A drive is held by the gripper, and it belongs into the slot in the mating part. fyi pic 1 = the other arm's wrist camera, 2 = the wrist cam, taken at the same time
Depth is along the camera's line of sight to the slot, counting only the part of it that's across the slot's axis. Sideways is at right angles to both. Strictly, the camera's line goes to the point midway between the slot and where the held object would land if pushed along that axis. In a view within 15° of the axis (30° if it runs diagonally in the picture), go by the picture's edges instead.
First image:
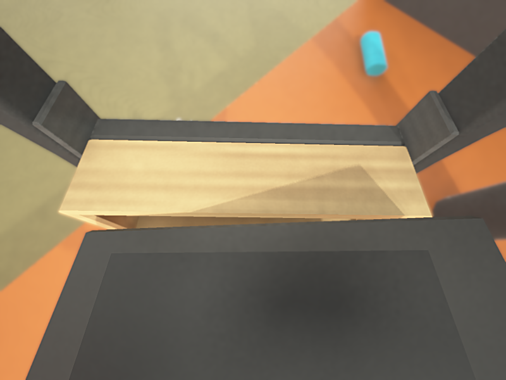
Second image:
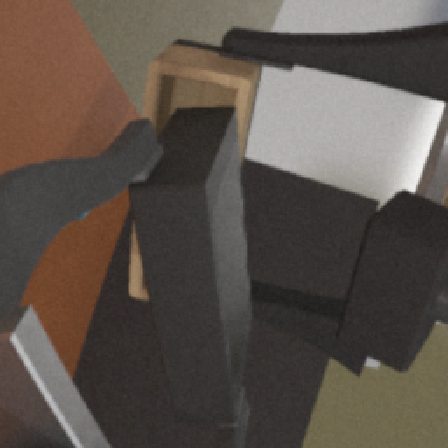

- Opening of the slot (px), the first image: (248, 228)
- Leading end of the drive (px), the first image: (255, 234)
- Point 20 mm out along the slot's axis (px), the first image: (247, 311)
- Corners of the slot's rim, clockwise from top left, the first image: (85, 215), (406, 220), (359, 237), (134, 234)
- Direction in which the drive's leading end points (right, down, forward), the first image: [0.02, -0.89, 0.45]
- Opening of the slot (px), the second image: (181, 199)
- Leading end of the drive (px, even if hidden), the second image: (216, 218)
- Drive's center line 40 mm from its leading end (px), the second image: (193, 299)
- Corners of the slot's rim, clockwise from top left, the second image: (160, 75), (234, 90), (201, 302), (140, 289)
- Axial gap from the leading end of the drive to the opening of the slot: 4.0 mm
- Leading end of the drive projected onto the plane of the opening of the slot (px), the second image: (219, 211)
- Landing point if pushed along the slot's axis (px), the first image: (255, 216)
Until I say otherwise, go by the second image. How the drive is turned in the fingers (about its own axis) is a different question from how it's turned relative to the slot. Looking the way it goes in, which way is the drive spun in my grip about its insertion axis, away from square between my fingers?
Clockwise
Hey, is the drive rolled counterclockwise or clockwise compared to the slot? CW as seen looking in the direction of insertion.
Counterclockwise
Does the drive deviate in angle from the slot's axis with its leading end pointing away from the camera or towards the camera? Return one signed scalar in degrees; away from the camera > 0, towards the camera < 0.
2
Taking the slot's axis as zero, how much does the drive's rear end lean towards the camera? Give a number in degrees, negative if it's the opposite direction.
2
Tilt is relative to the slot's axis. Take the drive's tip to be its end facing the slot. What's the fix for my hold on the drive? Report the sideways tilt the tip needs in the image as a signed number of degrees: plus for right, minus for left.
2°
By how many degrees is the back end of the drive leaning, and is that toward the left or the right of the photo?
2°, toward the right.
